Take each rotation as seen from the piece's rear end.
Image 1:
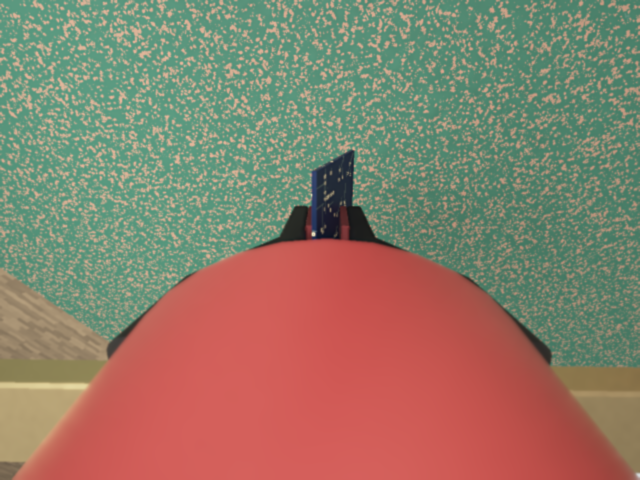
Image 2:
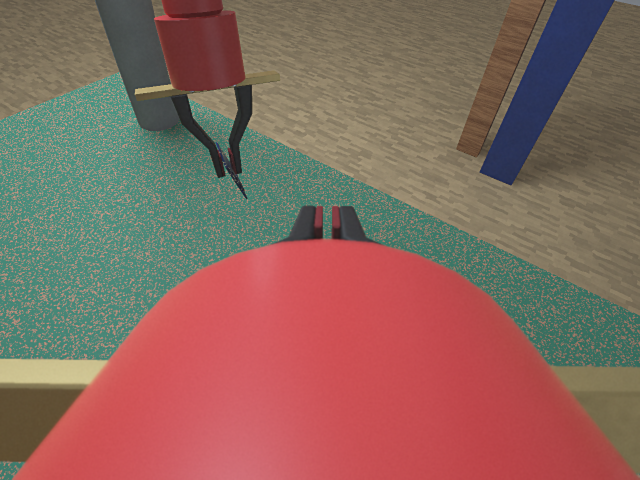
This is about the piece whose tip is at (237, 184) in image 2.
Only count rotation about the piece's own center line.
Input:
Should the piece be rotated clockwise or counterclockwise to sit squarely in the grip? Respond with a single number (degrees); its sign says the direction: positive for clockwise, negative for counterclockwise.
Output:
-20
